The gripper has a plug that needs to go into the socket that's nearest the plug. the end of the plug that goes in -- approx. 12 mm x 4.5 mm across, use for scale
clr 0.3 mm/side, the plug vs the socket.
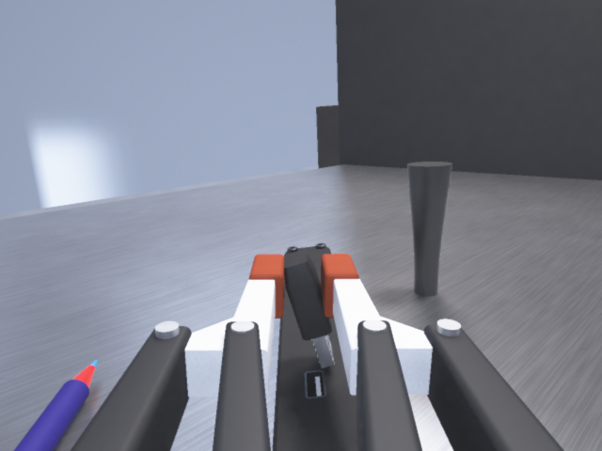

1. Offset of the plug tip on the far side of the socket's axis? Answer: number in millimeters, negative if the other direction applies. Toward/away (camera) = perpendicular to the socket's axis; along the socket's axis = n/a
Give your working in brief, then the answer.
Tip at [326, 357], socket at [315, 383]
Gap along the axis ≈ 2.5 mm
Pushed straight in, it lands at [327, 363]
Its miss has a component of 18.6 px farther from the camera
Scale that way ≈ 1.81 px/mm
Offset = 18.6 / 1.81 = 10.3 mm
So: +10.3
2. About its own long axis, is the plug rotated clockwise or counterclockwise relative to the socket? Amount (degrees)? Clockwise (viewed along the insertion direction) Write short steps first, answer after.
Across its tip, its midline runs from [320, 358] to [333, 355]
Matched to the socket, that would run from [320, 358] to [333, 355]
So it's rolled about 0°
So: 0°
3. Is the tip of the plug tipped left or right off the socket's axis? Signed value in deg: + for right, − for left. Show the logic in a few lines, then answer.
Tip at [326, 357]
30 mm back along its center line: [300, 276]
If it were straight, that would be at [316, 272]
The difference has a component of 16.4 px left
At about 3.16 px/mm, that's 16.4 / 3.16 = 5.2 mm
Its rear end leans asin(5.2 / 30) = 10° that way, so its tip points right
So: +10
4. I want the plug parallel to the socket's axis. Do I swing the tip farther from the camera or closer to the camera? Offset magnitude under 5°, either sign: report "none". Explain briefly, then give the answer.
If it were straight, the plug would be seen about 58° from end-on
It's seen about 59° from end-on
Its rear end leans 59 - 58 = 1° farther from the camera, so its tip points closer to the camera
So: none
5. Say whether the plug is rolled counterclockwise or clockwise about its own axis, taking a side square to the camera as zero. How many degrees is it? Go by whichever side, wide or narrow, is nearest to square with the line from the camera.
Clockwise, 5°
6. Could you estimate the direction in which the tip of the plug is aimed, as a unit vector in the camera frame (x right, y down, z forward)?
[0.29, 0.93, 0.24]
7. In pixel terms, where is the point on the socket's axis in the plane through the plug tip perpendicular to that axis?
[314, 376]
